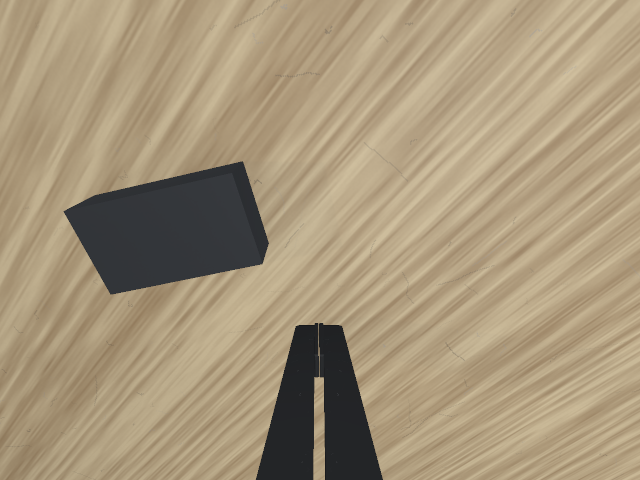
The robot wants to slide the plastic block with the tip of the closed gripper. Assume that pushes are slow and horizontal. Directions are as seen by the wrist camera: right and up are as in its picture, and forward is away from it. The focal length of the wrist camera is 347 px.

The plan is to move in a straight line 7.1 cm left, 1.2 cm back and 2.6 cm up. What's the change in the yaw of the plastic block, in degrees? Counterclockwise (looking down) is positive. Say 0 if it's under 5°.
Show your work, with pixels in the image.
The push goes from [318, 333] to [114, 269].
In the image, it goes mostly left.
The center of mass is at [176, 228]. Projected to the push's height, it's at [179, 225].
The push's line passes below the center of mass.
Pushing left, below the center of mass, turns it clockwise.
Answer: -16
